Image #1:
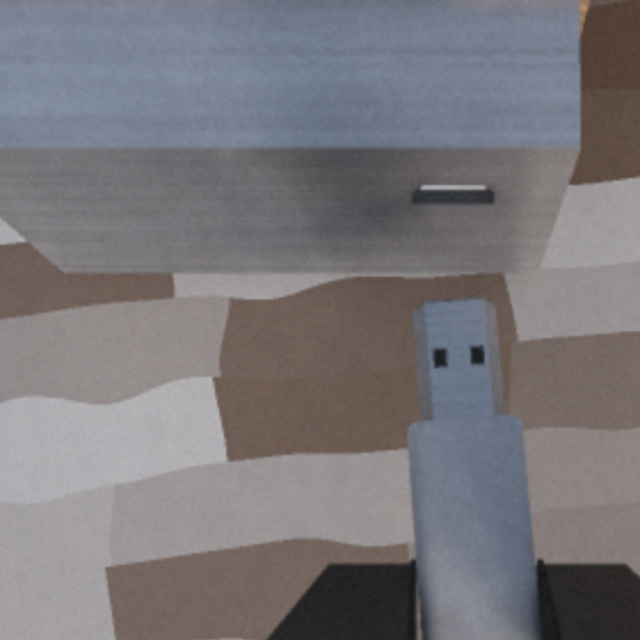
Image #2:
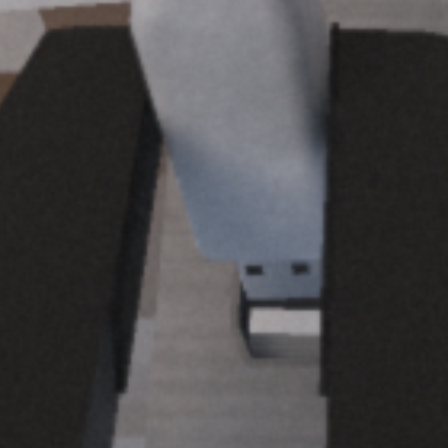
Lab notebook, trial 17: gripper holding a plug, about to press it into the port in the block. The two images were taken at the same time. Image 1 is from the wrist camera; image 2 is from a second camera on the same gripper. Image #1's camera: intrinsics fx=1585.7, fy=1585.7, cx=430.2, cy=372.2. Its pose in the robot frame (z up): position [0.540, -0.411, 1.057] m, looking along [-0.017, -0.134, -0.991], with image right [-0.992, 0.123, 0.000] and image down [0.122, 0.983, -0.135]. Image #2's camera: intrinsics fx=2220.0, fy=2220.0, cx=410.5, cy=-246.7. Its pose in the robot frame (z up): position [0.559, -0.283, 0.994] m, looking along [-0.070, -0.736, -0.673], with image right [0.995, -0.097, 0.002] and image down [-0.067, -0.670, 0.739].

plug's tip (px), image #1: x=453, y=308
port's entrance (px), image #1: x=453, y=194
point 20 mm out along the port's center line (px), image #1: x=453, y=395
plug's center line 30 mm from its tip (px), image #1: x=479, y=619
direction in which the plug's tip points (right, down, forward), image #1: [-0.08, -0.97, 0.23]
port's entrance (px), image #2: x=288, y=316
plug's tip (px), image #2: x=286, y=255
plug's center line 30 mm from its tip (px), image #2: x=244, y=73
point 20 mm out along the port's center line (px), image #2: x=284, y=190
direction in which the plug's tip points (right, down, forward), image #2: [0.05, 0.60, 0.80]
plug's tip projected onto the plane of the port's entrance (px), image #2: x=288, y=326
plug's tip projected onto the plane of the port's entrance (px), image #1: x=453, y=192

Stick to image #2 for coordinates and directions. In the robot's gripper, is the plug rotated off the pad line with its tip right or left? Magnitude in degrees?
right, 4°

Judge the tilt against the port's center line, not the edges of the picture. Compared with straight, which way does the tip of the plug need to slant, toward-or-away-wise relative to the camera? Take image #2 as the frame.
Toward the camera

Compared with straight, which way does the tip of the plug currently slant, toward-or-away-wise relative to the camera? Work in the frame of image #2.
Away from the camera

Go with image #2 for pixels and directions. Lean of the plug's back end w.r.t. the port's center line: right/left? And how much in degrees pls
left, 5°

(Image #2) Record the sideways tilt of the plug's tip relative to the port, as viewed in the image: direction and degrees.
Right, 5°

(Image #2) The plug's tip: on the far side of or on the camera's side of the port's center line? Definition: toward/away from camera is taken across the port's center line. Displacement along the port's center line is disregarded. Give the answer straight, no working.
camera's side

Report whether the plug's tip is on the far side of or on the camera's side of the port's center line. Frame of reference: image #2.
camera's side
